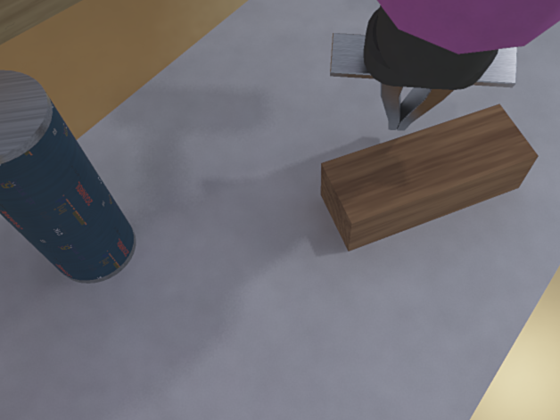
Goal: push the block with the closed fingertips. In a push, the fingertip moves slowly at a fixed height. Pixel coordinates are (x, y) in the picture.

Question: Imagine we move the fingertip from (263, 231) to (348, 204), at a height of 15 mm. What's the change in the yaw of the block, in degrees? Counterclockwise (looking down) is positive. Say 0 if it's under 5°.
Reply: 0

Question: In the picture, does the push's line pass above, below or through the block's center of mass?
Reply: Through it

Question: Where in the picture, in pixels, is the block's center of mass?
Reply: (425, 176)

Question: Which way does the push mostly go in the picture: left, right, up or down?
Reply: right
